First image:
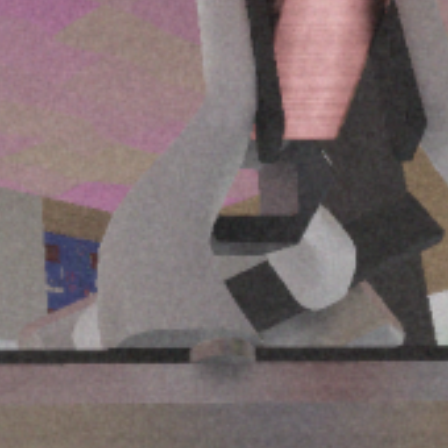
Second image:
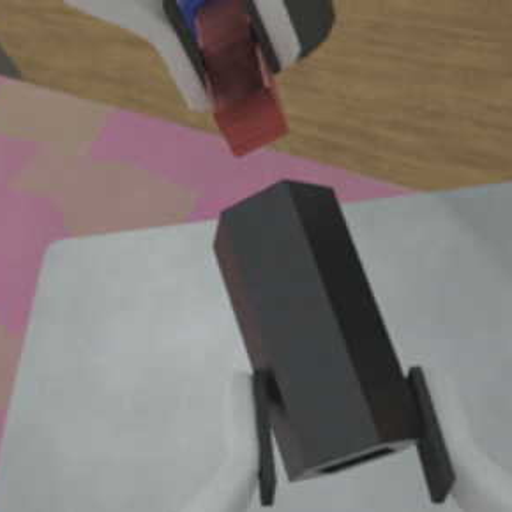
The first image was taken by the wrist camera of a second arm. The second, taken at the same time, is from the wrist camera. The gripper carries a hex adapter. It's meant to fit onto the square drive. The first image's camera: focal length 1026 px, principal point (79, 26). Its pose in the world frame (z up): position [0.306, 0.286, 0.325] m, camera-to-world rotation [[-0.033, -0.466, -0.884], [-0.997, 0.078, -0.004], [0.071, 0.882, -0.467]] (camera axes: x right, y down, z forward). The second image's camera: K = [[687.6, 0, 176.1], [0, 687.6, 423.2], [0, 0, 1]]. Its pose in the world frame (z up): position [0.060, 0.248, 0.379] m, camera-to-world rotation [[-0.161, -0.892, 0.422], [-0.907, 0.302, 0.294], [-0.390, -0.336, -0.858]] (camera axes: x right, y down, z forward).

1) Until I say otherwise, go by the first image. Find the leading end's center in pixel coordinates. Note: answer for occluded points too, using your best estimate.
(255, 173)
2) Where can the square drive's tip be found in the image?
(287, 98)
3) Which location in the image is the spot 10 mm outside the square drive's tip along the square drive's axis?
(277, 134)
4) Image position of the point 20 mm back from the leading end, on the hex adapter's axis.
(242, 186)
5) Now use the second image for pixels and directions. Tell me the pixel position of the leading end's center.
(270, 216)
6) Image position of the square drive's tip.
(251, 123)
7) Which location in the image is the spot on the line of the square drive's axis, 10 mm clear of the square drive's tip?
(258, 154)
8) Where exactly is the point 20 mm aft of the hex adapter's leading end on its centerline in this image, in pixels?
(302, 309)
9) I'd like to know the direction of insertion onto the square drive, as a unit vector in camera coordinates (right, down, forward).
[-0.09, -0.85, 0.52]
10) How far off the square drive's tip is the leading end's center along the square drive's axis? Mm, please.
26.0 mm
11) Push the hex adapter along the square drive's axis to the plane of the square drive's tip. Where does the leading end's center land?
(250, 132)
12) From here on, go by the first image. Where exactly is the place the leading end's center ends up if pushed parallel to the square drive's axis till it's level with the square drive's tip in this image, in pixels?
(278, 86)
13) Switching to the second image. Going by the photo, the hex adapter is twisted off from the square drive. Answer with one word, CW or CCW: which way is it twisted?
CCW
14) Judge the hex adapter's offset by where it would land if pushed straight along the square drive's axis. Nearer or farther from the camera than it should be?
farther
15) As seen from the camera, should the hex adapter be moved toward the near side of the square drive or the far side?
near
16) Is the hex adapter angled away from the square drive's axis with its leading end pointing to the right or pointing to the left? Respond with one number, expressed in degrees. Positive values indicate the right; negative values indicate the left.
-6
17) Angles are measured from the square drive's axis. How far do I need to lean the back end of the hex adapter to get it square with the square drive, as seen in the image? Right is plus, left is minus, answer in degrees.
-6°
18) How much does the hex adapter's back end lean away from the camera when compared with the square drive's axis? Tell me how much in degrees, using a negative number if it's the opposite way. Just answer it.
20
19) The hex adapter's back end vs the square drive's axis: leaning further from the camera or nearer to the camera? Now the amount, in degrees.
20° further
